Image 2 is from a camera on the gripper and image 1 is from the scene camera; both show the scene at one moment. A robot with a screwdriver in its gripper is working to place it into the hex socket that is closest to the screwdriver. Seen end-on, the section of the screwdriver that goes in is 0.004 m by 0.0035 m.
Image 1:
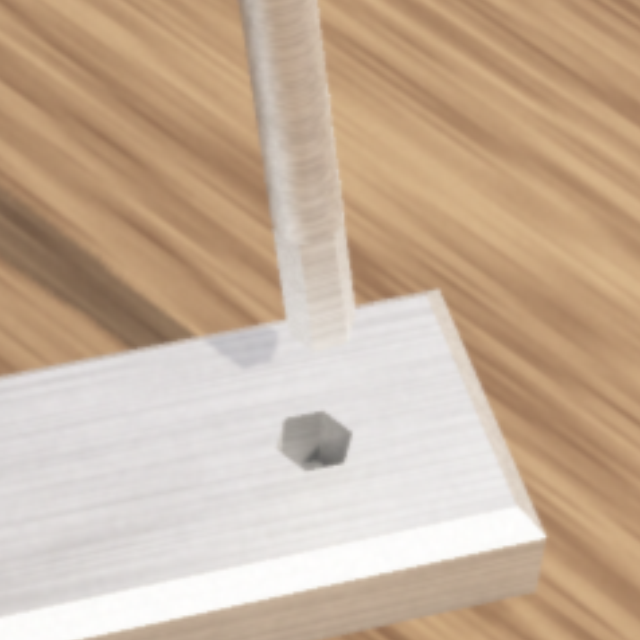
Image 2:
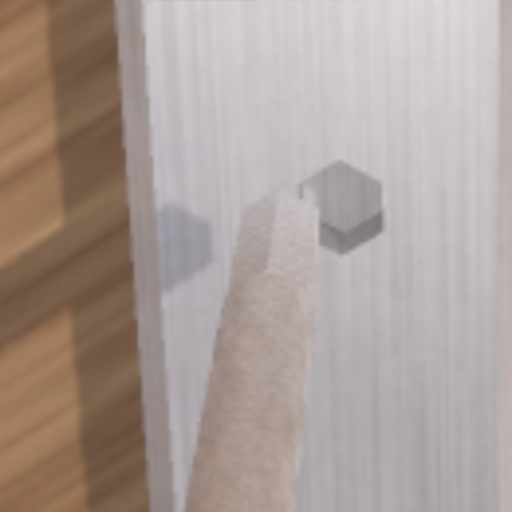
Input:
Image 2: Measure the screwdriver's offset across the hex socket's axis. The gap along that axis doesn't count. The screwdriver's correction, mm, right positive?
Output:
2 mm

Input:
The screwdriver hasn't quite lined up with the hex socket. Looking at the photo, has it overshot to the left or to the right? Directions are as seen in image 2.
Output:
It has overshot to the left.

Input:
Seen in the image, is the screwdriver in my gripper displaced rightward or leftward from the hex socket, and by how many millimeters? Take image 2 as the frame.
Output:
Leftward, 2 mm

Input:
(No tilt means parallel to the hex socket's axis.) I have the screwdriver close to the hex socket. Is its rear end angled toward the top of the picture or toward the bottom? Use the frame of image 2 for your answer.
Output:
Bottom

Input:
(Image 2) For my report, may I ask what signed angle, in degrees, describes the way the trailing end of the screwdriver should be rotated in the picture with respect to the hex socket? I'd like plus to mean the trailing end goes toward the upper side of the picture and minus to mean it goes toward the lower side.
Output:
+9°

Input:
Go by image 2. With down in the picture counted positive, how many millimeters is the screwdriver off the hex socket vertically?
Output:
-1 mm
